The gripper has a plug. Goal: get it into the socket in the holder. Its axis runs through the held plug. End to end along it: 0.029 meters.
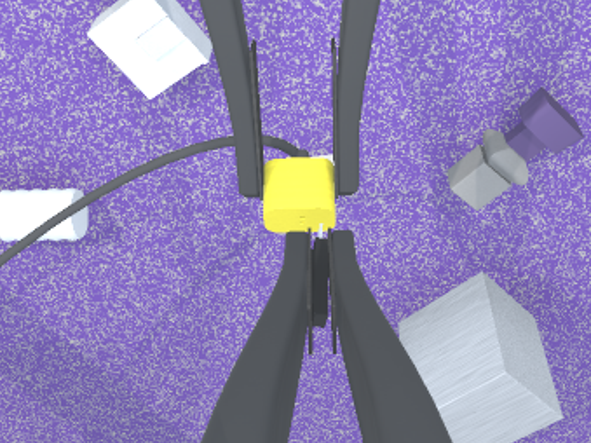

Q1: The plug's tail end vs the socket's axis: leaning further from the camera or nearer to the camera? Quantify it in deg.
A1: Nearer, 11°

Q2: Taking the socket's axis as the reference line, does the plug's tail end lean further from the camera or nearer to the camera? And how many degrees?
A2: Nearer, 11°

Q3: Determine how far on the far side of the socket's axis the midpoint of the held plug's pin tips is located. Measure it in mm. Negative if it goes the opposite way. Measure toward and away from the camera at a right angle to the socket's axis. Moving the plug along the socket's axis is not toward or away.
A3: -3.4

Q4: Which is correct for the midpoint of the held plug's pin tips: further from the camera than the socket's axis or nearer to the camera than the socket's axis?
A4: Nearer

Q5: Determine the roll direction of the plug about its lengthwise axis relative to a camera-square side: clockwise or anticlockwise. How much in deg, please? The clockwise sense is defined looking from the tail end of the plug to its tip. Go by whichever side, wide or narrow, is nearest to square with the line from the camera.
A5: Can't tell exactly from this view: probably between 41° clockwise and 24° anticlockwise. I'd look again from closer, or from another side.

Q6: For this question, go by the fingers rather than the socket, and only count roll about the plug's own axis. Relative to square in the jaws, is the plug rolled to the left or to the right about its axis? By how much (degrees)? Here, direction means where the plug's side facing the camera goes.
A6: Hard to tell from this view: somewhere between 41° left and 24° right. I'd look again from closer, or from another side.

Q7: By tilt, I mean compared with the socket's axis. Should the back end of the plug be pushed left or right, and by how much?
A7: Right, 2°

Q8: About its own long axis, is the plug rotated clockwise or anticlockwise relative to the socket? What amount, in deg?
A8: Unclear from this view: somewhere between 41° clockwise and 24° anticlockwise. I'd look again from closer, or from another side.

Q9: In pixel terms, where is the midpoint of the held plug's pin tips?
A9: (320, 227)

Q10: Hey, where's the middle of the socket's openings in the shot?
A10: (302, 220)

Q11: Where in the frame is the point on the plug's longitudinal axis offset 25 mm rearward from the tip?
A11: (319, 306)

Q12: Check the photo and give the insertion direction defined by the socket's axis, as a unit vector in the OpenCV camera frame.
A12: [-0.03, -0.89, 0.46]

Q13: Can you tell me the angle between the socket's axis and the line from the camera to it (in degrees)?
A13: 60°

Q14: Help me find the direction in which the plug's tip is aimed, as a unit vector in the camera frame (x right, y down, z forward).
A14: [0.00, -0.79, 0.62]

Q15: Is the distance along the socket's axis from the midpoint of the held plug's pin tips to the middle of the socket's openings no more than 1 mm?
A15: No

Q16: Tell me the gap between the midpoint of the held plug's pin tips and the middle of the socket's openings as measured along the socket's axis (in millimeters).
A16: 4.3 mm

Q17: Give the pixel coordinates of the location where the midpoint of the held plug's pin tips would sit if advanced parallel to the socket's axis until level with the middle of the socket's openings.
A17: (320, 213)

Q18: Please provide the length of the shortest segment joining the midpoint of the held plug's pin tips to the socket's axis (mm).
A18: 5.7 mm
